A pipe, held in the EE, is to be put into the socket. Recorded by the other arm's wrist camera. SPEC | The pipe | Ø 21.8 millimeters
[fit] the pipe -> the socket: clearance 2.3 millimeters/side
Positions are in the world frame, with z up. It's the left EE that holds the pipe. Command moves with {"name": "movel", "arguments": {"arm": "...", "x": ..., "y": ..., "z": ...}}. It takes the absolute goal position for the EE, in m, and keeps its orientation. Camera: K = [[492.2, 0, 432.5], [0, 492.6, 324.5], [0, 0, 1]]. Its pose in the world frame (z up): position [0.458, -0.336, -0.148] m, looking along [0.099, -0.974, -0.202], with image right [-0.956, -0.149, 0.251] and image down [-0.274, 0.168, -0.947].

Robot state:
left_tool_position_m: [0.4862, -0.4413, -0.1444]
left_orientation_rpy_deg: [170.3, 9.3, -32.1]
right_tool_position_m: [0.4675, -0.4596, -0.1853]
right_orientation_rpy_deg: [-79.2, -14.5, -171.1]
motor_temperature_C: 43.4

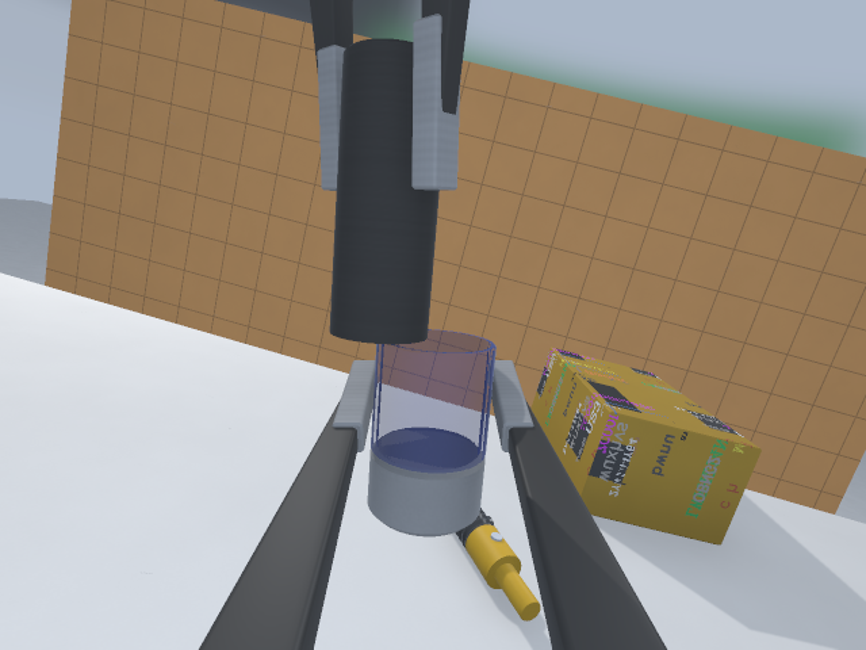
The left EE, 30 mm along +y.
{"name": "movel", "arguments": {"arm": "left", "x": 0.4862, "y": -0.4113, "z": -0.1444}}
